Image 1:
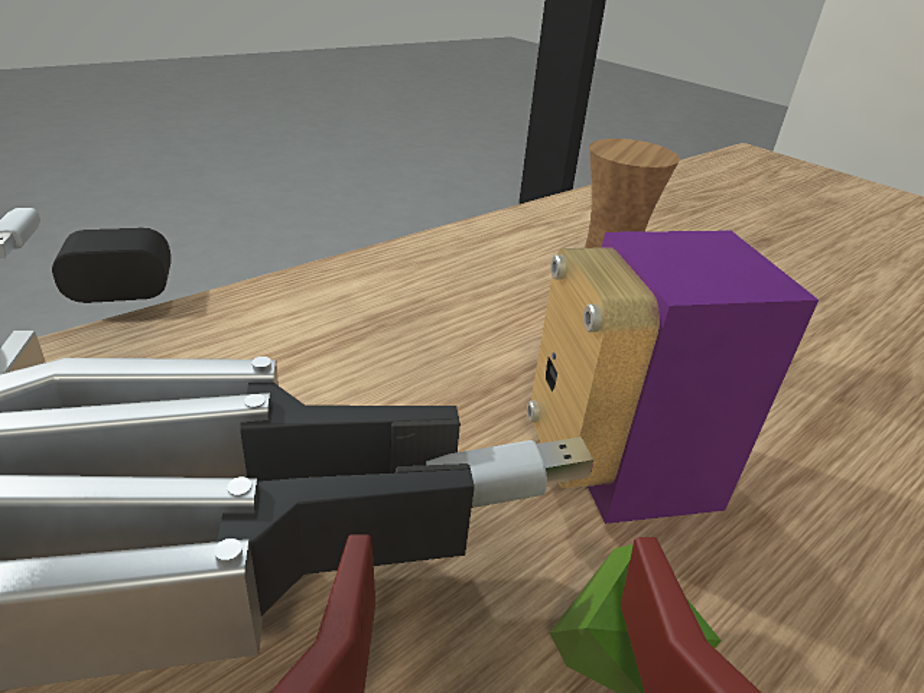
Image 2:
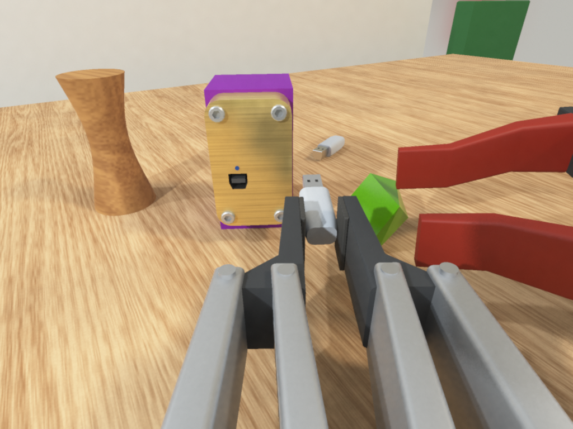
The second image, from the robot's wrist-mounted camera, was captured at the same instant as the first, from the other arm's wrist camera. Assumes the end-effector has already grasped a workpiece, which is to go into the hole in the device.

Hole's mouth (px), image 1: (550, 375)
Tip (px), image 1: (586, 458)
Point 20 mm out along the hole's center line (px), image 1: (483, 379)
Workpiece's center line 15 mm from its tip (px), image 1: (527, 468)
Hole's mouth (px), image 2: (238, 181)
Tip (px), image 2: (311, 181)
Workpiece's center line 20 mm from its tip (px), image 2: (316, 206)
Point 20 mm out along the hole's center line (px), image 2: (234, 202)
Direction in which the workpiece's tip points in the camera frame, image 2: [-0.05, -0.61, 0.79]
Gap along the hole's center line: 1 mm
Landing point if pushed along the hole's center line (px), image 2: (310, 179)
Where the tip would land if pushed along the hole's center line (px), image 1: (592, 458)
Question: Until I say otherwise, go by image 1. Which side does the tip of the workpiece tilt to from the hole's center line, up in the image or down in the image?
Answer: Up
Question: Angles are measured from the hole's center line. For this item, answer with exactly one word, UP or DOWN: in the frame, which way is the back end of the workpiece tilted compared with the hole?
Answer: DOWN
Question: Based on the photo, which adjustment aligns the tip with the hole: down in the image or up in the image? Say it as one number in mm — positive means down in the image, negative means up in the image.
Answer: -22
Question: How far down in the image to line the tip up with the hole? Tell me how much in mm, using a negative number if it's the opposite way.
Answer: -22
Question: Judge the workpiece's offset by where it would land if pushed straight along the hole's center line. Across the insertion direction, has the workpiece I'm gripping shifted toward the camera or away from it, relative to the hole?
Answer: It has shifted toward the camera.
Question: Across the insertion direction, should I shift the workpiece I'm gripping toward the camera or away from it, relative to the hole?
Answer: I should shift it away from the camera.
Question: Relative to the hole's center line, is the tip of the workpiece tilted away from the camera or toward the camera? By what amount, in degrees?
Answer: 4° toward
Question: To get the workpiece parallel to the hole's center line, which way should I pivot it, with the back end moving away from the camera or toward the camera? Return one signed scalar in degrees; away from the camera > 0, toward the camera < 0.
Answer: -4
